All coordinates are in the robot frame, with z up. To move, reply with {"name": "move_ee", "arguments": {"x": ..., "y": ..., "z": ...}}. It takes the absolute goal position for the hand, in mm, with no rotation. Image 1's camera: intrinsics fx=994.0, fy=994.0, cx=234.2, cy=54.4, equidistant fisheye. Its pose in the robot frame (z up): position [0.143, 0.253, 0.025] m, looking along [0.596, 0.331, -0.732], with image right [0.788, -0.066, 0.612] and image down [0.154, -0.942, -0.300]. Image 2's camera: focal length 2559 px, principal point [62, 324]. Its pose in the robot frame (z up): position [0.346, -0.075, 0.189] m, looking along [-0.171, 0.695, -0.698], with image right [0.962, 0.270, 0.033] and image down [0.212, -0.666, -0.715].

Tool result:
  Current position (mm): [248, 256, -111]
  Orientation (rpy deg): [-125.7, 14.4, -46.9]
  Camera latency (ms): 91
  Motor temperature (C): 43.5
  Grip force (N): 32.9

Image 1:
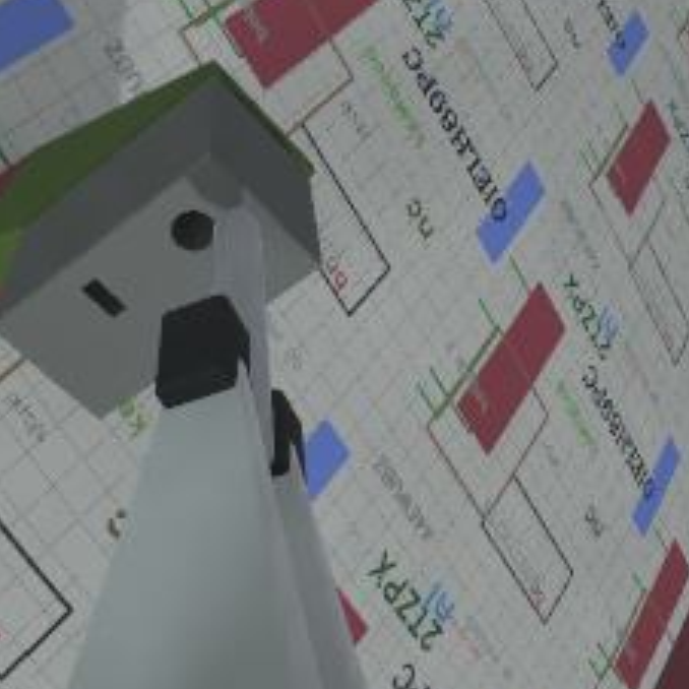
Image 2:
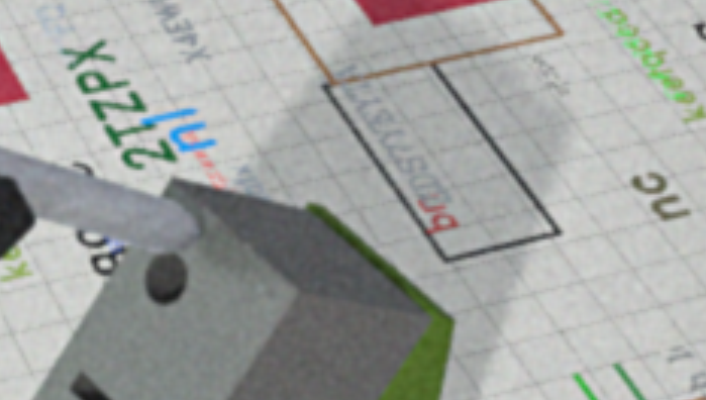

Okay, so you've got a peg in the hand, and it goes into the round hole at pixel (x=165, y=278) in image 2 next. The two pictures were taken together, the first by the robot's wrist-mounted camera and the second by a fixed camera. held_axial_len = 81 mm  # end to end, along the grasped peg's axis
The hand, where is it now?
[248, 256, -111]
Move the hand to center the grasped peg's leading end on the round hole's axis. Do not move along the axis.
{"name": "move_ee", "arguments": {"x": 242, "y": 252, "z": -120}}
